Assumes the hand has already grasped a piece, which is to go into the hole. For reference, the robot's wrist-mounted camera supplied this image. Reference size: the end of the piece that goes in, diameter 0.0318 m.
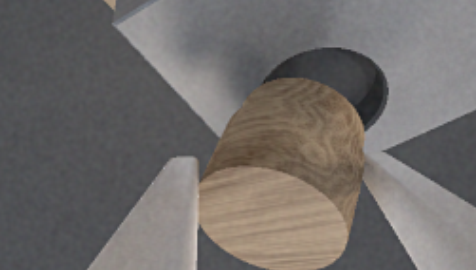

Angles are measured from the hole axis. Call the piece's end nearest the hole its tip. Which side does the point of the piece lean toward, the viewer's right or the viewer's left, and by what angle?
The viewer's right, 19°
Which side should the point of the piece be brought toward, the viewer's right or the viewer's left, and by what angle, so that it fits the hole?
The viewer's left, 19°
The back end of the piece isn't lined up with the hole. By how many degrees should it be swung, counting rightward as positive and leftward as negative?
+19°
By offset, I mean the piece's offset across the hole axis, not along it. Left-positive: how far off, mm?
6.3 mm
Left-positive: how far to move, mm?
-6.3 mm
